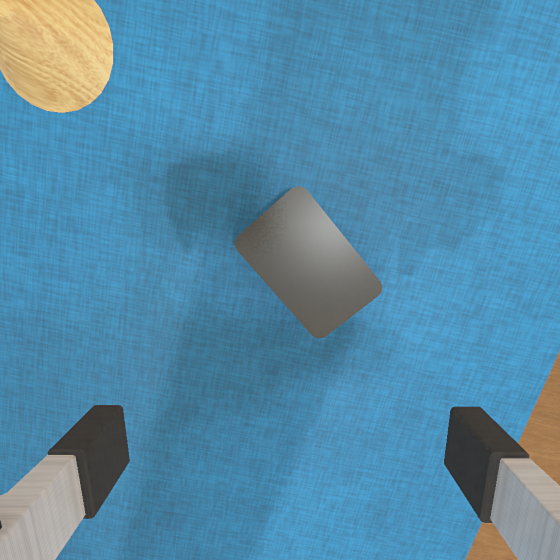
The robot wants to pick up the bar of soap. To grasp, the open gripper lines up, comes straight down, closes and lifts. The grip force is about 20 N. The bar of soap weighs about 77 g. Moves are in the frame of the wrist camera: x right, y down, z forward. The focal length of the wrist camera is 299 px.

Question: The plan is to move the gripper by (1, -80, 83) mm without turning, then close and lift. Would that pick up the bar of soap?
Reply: Yes.

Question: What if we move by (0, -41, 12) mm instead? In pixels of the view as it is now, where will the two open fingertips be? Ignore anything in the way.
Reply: (143, 311) and (428, 310)

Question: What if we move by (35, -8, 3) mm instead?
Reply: (232, 407) and (543, 409)
